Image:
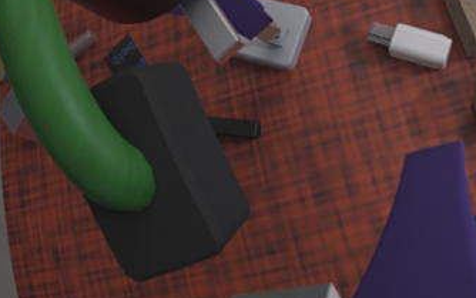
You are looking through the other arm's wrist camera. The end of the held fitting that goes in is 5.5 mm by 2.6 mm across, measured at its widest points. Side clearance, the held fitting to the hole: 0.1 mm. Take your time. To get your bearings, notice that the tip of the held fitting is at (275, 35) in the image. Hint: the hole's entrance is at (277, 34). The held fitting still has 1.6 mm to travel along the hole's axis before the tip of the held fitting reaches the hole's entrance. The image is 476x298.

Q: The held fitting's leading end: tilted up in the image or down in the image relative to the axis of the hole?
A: Up

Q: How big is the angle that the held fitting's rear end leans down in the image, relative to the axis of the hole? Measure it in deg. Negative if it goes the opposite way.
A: +10

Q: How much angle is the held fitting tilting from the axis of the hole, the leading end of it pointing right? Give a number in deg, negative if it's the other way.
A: +3

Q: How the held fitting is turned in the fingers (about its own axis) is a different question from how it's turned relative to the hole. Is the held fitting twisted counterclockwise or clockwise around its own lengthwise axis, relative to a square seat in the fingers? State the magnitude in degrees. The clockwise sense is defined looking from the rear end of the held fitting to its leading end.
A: Hard to tell from this view: somewhere between 34° clockwise and 5° counterclockwise. I'd look again from closer, or from another side.

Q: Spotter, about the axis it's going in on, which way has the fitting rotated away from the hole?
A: Clockwise

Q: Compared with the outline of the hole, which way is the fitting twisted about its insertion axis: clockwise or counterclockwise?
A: It's twisted clockwise.

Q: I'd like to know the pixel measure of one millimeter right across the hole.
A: 1.6

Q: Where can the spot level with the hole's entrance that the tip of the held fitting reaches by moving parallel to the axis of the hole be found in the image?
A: (276, 36)

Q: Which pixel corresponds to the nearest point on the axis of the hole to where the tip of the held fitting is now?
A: (276, 33)
